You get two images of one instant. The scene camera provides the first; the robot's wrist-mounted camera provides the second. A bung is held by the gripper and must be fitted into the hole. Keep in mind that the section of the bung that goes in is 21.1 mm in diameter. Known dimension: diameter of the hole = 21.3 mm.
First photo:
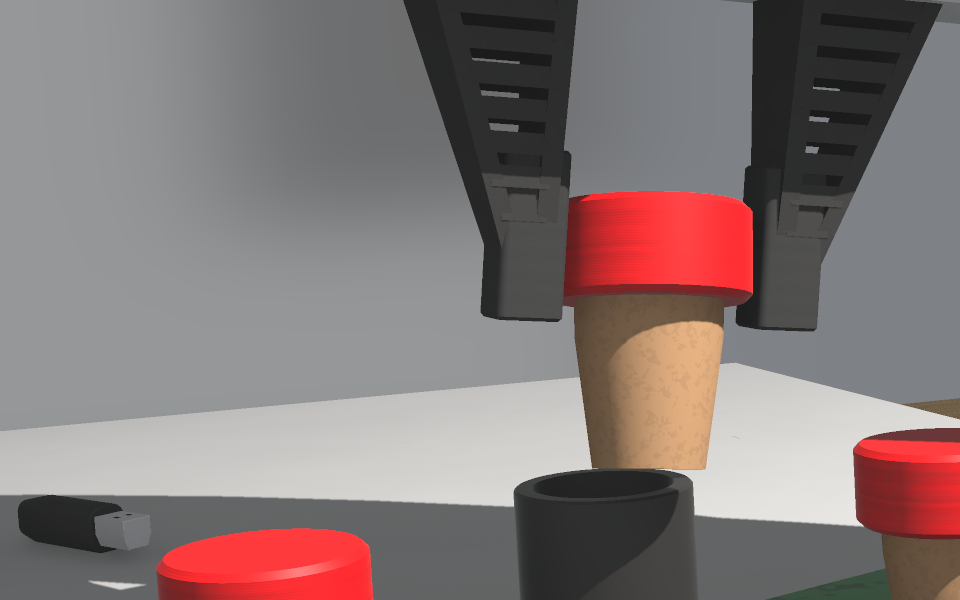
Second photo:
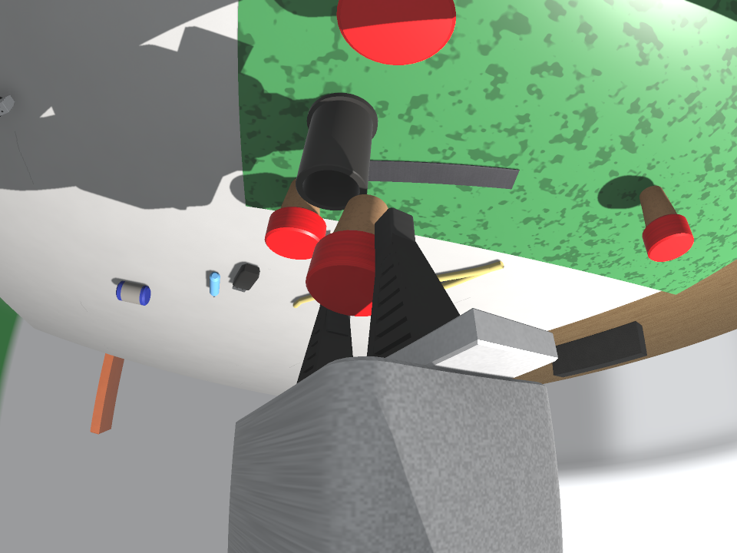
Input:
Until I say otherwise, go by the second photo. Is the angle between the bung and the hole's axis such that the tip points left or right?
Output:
Right

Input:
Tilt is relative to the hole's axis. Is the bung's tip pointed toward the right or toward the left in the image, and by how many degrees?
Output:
Toward the right, 5°

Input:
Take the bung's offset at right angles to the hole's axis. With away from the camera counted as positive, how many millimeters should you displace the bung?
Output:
-4.6 mm

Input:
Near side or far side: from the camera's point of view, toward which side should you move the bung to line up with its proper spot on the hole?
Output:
Near side

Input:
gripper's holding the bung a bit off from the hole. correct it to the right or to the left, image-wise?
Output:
to the left

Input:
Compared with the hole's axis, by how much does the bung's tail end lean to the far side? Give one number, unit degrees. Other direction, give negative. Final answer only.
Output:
-10

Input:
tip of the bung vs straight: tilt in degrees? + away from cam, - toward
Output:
+10°
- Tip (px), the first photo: (648, 468)
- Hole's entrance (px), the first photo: (602, 483)
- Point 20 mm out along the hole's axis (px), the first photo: (595, 351)
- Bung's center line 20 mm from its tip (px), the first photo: (648, 327)
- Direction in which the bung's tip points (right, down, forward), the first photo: [-0.01, 0.99, -0.10]
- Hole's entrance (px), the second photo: (331, 189)
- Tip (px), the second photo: (367, 210)
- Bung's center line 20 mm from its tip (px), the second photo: (359, 250)
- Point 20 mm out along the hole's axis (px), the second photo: (324, 234)
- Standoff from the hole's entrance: 4.4 mm
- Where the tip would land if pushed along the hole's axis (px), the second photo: (368, 201)
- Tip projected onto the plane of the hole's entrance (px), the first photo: (650, 499)
